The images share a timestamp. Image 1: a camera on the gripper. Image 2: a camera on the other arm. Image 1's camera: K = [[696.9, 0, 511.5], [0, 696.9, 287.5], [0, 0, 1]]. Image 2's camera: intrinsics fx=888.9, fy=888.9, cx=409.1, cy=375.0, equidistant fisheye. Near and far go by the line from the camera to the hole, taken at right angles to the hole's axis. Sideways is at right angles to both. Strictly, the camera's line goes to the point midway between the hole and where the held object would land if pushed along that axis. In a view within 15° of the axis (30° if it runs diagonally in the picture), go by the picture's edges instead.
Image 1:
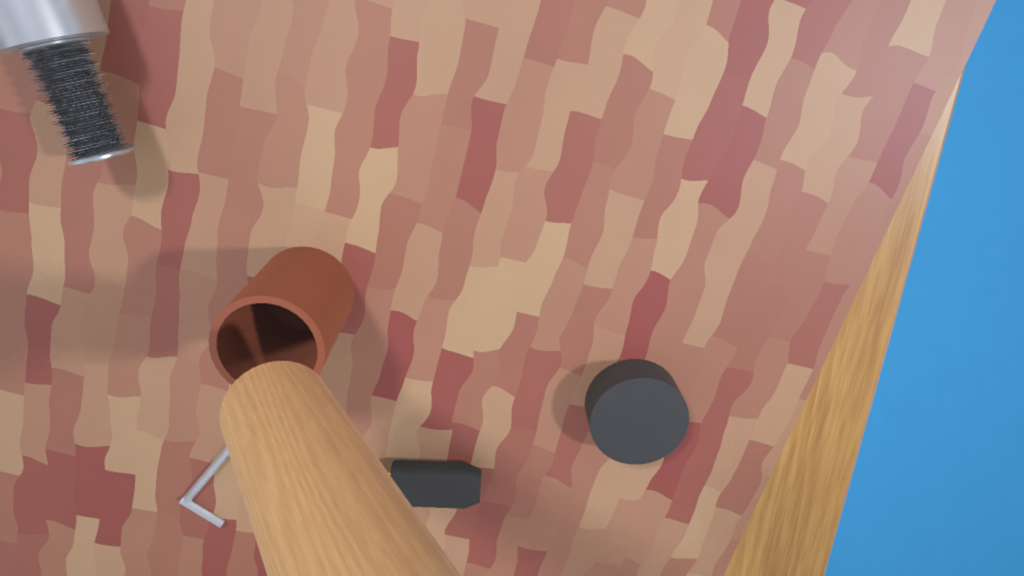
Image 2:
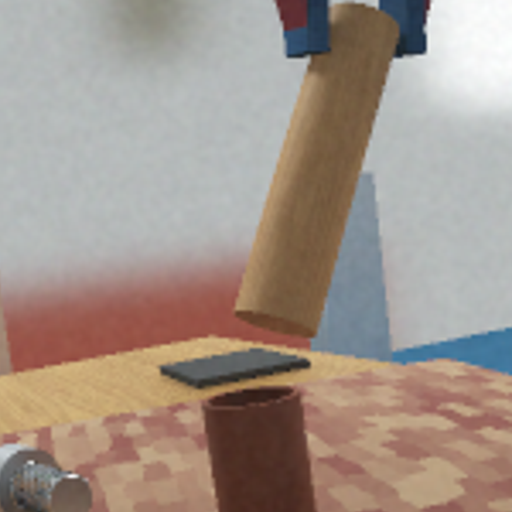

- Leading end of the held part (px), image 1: (276, 411)
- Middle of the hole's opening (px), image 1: (267, 349)
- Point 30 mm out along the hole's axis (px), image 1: (232, 399)
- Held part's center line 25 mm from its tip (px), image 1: (297, 452)
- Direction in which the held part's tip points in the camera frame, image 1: [-0.48, -0.25, 0.84]
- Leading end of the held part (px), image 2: (274, 324)
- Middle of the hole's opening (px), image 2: (250, 396)
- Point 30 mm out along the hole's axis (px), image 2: (239, 308)
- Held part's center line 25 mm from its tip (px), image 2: (294, 253)
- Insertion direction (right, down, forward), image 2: [0.10, 0.98, 0.18]
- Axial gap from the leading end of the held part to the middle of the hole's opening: 2.35 cm
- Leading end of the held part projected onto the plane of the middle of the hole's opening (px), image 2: (283, 393)
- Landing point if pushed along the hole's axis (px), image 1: (298, 371)
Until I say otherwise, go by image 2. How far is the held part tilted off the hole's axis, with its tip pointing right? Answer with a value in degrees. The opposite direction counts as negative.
-22
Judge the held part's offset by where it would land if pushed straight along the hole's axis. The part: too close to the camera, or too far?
Too close
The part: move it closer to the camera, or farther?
Farther
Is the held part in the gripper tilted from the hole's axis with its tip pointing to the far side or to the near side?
Near side
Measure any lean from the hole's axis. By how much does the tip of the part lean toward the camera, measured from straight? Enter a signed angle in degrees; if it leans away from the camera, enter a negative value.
17°
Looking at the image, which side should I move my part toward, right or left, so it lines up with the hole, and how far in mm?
Left, 11.1 mm
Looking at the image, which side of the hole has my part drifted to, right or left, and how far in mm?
Right, 11.1 mm
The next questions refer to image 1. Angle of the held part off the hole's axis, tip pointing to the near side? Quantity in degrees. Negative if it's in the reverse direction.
-19
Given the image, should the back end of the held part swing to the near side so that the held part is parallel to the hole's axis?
No
